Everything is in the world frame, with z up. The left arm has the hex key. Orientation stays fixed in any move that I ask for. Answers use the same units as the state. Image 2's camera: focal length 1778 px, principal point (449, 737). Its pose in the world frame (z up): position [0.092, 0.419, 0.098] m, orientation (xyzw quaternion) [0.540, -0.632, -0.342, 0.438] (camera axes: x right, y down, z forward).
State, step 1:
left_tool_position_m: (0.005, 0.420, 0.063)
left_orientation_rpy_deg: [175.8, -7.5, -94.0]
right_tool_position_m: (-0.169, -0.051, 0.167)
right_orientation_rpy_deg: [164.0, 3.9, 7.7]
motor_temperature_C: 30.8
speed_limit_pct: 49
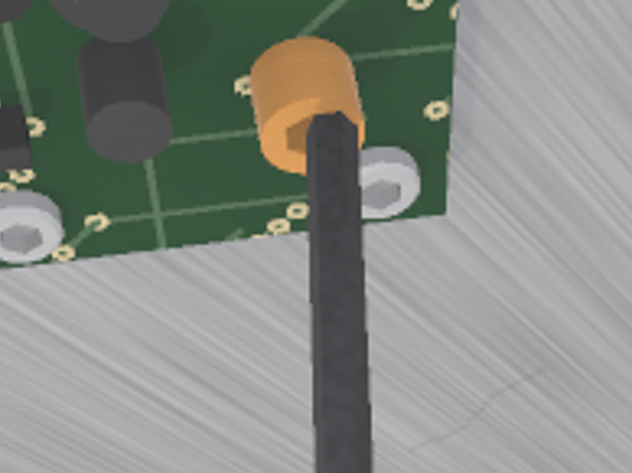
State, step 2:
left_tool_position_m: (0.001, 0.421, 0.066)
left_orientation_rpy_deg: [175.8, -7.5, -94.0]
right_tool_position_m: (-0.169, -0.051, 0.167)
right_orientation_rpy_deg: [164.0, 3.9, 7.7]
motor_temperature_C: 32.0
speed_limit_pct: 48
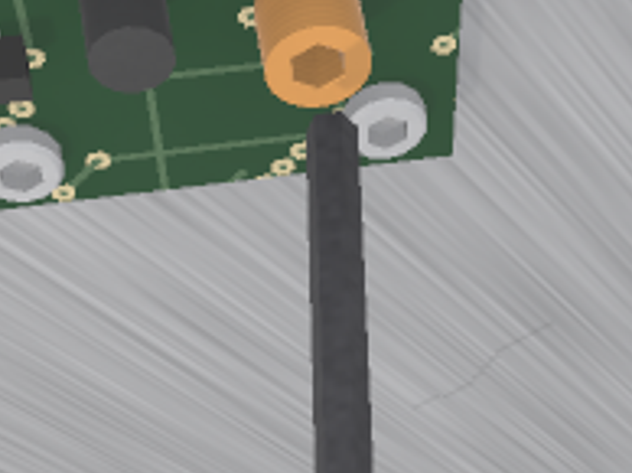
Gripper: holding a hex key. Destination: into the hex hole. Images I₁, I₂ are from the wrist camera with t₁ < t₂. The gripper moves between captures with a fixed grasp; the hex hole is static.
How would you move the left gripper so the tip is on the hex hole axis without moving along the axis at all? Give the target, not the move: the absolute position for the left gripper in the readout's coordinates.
(0.003, 0.421, 0.066)
